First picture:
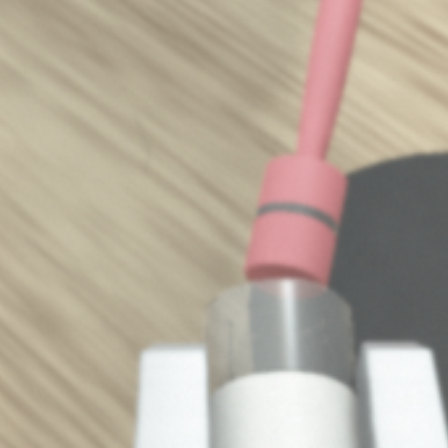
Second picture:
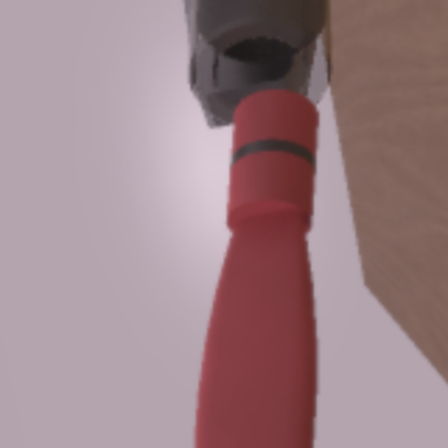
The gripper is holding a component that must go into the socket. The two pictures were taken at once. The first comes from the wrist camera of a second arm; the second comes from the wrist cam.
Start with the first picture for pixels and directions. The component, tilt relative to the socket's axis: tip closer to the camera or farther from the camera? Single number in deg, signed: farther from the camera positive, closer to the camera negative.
5

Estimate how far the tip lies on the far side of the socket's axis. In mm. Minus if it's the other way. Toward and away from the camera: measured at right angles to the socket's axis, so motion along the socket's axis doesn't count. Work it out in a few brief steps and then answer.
The first picture: tip at [284, 281], socket at [276, 312]
The second picture: tip at [276, 113], socket at [259, 77]
Let g be the gap along the axis, d the offset away from the first picture's camera, and s the offset to the right in the first picture
s ≈ 0.8 mm
In the first picture it looks 2.6 mm out along the axis: 0.88 g - 0.47 d = 2.6
In the second picture it looks 1.5 mm across the axis (right is positive): 0.99 d + 0.15 s = 1.5
Solving: g = 3.7 mm, d = 1.4 mm
So: 1.4

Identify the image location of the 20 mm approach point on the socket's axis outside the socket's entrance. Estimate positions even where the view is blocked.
[266, 114]

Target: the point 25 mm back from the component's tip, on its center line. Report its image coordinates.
[335, 34]

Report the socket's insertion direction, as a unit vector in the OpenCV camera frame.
[-0.01, 0.85, -0.53]

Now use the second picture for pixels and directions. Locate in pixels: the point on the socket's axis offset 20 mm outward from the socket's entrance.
[256, 255]

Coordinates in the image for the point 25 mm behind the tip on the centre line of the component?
[257, 387]

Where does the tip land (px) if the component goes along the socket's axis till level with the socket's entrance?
[277, 82]

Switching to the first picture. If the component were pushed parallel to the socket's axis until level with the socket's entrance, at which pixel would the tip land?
[286, 320]
